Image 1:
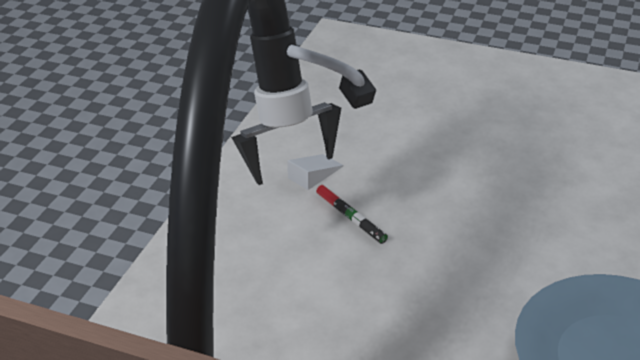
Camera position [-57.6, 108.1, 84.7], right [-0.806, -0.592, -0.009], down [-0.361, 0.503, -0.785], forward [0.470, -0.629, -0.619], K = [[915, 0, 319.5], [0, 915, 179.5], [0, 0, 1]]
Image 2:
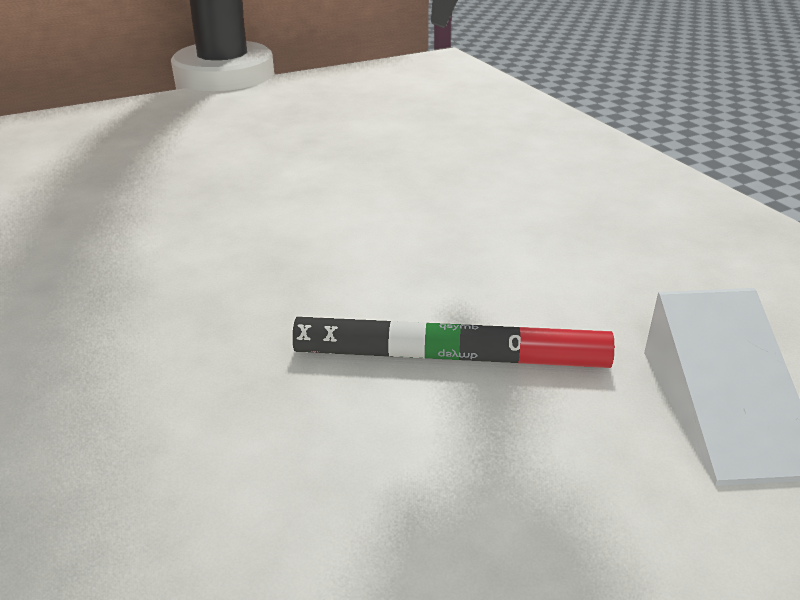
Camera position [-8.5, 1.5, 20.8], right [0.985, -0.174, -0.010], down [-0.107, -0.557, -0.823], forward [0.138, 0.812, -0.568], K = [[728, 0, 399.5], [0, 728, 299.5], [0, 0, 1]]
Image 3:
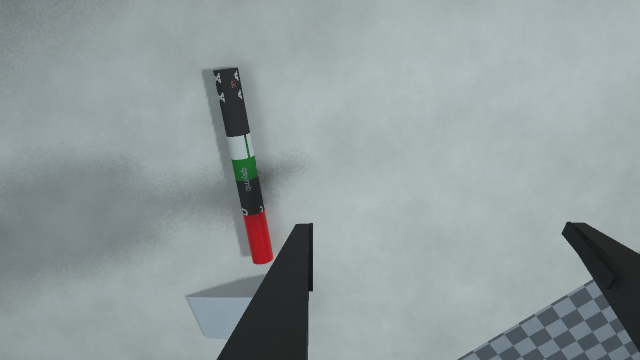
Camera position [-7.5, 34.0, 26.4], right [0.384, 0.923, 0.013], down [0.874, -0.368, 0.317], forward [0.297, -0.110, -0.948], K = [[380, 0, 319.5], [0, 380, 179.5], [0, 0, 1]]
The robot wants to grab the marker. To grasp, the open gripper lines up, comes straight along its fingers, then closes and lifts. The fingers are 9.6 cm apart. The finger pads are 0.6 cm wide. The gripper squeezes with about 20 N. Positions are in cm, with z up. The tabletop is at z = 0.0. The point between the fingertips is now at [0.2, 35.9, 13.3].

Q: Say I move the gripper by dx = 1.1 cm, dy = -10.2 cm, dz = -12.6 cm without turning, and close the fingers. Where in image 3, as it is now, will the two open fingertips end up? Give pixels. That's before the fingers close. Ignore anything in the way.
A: [191, 214] and [321, 214]

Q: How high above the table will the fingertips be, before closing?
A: 0.7 cm

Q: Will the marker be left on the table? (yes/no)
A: no

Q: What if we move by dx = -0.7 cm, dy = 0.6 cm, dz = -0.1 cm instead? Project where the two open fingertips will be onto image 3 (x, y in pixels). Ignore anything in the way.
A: [320, 206] and [573, 205]

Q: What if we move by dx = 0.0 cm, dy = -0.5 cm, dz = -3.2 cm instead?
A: [302, 202] and [509, 201]

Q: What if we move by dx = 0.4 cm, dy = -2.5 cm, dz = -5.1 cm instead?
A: [272, 208] and [457, 208]

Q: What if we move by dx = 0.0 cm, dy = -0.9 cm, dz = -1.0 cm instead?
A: [292, 225] and [526, 224]
